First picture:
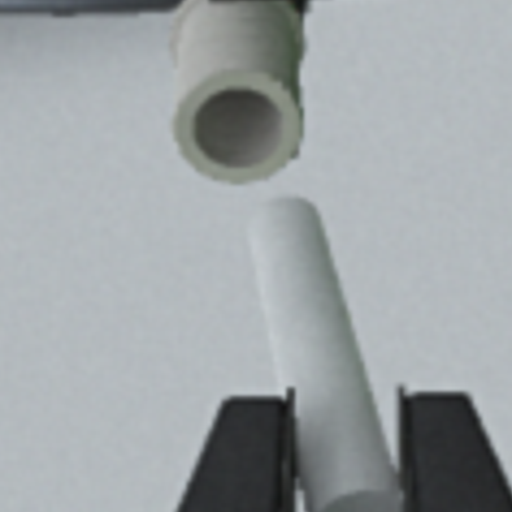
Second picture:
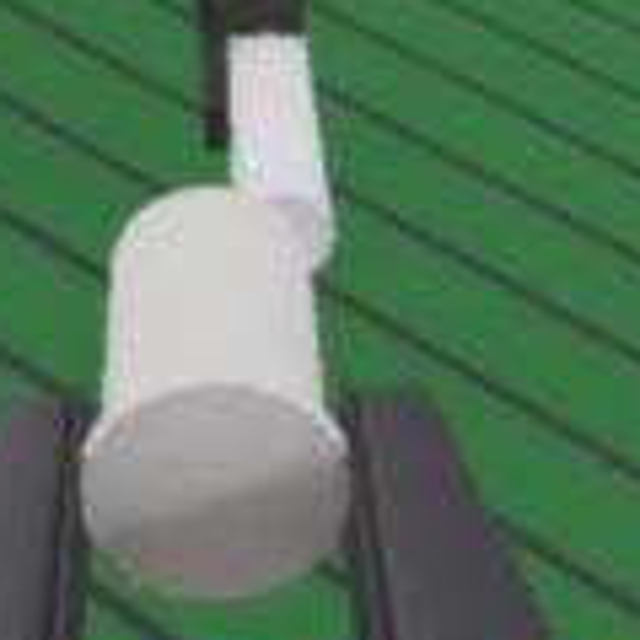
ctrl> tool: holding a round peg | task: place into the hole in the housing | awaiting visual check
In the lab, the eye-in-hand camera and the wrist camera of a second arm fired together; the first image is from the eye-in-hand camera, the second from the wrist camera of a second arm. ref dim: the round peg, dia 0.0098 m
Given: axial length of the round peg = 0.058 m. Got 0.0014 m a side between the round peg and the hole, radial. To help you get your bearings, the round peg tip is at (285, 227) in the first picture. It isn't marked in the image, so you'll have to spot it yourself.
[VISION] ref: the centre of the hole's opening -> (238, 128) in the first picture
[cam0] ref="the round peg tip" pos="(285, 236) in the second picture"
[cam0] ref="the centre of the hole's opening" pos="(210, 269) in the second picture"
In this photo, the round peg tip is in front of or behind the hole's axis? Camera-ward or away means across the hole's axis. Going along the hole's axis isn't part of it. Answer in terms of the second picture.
Behind

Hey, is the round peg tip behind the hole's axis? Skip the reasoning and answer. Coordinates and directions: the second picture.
Yes

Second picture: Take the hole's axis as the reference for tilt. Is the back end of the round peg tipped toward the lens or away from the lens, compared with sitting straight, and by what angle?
Away from the lens, 5°
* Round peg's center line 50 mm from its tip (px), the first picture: (346, 475)
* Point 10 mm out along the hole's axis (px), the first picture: (238, 162)
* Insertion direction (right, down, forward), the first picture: [-0.10, -0.42, 0.90]
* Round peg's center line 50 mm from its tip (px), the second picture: (267, 58)
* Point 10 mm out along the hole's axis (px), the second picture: (209, 213)
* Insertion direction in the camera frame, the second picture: [0.03, 0.41, -0.91]
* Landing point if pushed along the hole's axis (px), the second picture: (292, 318)
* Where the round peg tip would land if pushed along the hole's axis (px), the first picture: (281, 175)

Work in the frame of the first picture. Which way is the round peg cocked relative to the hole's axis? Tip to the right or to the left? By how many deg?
Left, 5 degrees

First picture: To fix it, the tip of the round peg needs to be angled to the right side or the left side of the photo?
It needs to be angled to the right side.
